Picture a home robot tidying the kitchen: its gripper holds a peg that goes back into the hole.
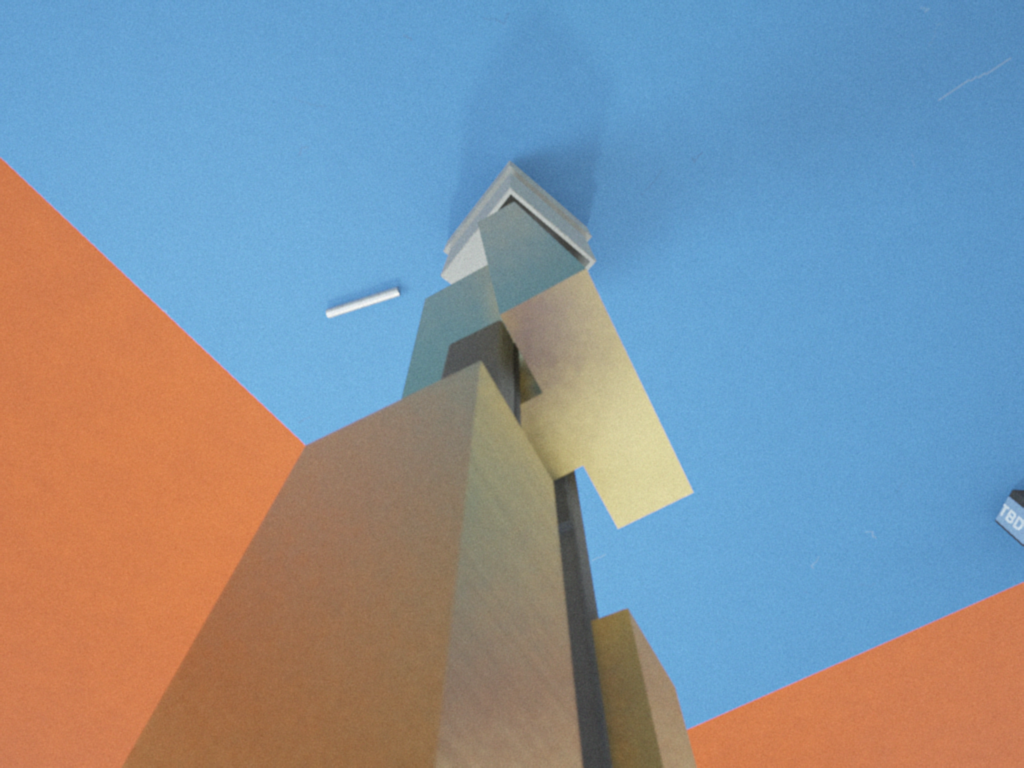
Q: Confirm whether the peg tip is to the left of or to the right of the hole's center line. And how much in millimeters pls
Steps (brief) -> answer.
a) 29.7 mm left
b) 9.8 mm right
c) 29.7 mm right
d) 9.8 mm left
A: Leading end at [488, 287], hole at [517, 268]
Gap along the axis ≈ 38.6 mm
Pushed straight in, it lands at [492, 256]
Its miss has a component of 26.2 px to the left
Scale that way ≈ 2.68 px/mm
Offset = 26.2 / 2.68 = 9.8 mm
Final answer: d
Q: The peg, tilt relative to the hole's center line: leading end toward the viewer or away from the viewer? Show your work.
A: If it were straight, the peg would be seen about 17° from end-on
It's seen about 12° from end-on
Its rear end leans 17 - 12 = 5° toward the viewer, so its leading end points away from the viewer
Final answer: Away
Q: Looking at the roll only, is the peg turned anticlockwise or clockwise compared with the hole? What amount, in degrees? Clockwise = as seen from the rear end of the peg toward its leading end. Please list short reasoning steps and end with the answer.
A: Across its leading end, its midline runs from [435, 316] to [542, 258]
Matched to the hole, that would run from [451, 333] to [527, 239]
So it's rolled about 23° clockwise
Final answer: Clockwise, 23 degrees
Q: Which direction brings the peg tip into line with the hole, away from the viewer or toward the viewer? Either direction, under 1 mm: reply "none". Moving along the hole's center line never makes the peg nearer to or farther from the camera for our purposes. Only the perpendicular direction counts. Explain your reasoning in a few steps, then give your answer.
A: Leading end at [488, 287], hole at [517, 268]
Gap along the axis ≈ 38.6 mm
Pushed straight in, it lands at [492, 256]
Its miss has a component of 11.3 px toward the viewer
Scale that way ≈ 2.64 px/mm
Offset = 11.3 / 2.64 = 4.3 mm
Final answer: Away
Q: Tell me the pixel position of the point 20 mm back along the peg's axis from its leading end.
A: [491, 302]
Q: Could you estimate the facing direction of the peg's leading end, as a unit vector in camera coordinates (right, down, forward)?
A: [-0.08, -0.36, 0.93]
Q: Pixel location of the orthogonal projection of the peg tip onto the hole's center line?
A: [519, 301]
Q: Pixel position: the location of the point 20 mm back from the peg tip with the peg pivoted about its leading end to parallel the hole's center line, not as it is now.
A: [486, 308]
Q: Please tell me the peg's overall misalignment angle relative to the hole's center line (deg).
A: 7 degrees
